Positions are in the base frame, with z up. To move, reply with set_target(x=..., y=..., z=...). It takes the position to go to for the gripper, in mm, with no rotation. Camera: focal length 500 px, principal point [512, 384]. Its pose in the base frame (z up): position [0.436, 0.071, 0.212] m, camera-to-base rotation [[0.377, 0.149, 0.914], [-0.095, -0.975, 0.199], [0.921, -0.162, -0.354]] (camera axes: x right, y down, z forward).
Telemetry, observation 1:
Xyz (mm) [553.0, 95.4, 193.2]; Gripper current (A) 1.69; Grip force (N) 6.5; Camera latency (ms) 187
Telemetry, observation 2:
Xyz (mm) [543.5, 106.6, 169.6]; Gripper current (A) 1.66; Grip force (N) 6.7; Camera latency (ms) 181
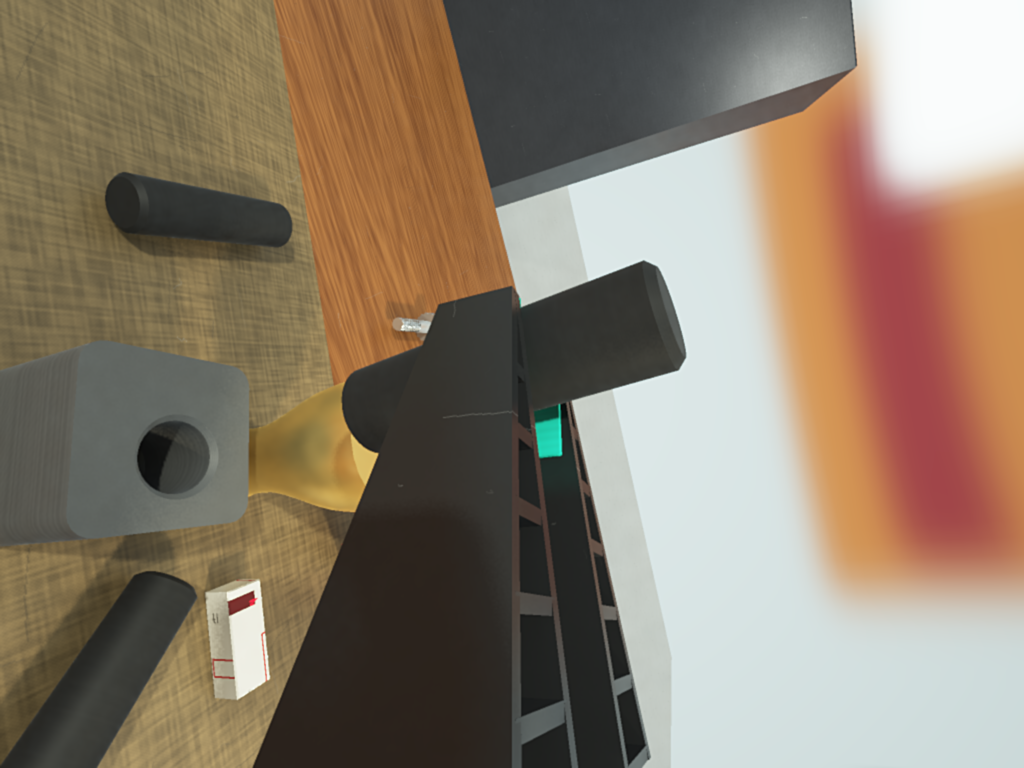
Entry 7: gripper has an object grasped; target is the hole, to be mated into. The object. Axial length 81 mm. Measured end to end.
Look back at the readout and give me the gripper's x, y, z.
[543.5, 106.6, 169.6]
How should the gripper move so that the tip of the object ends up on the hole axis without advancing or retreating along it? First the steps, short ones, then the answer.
Now at [543.5, 106.6, 169.6]
Move by [0.9, -3.5, 0.0]
x: 543.5 + 0.9 = 544.4
y: 106.6 - 3.5 = 103.1
z: 169.6 + 0.0 = 169.6
Answer: set_target(x=544.4, y=103.1, z=169.6)
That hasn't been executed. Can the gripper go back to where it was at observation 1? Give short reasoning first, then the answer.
Now at [543.5, 106.6, 169.6]
Move by [9.5, -11.2, 23.6]
x: 543.5 + 9.5 = 553.0
y: 106.6 - 11.2 = 95.4
z: 169.6 + 23.6 = 193.2
Answer: set_target(x=553.0, y=95.4, z=193.2)
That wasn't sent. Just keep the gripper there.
set_target(x=543.5, y=106.6, z=169.6)
